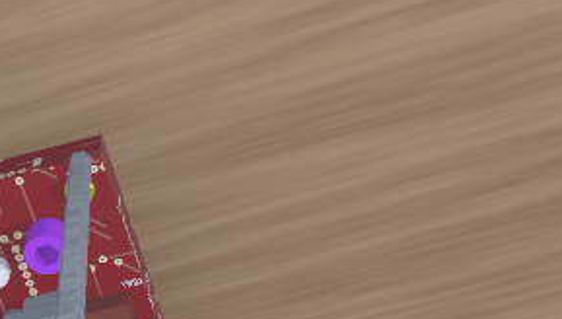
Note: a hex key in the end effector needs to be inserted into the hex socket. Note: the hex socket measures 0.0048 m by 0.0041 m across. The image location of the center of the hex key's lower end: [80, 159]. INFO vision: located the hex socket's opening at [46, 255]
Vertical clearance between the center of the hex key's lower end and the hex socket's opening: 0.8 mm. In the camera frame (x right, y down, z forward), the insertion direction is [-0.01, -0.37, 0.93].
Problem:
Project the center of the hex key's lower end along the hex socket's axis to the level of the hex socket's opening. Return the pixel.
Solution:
[81, 157]

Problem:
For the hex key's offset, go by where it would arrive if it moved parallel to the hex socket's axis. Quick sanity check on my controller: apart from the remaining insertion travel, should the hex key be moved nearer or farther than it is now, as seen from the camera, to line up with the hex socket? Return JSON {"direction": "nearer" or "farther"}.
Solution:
{"direction": "farther"}

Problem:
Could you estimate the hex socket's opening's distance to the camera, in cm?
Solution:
14.4 cm

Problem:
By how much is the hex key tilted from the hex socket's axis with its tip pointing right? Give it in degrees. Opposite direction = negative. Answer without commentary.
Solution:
-2.1

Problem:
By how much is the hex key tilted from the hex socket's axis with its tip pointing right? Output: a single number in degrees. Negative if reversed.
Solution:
-2.1

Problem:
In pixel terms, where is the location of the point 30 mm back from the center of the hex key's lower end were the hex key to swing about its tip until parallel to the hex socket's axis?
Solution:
[66, 270]

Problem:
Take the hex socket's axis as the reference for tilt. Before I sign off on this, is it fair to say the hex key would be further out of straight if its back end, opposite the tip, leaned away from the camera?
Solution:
Yes

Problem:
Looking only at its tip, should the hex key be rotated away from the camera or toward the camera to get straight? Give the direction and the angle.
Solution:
Away from the camera, 5.1°
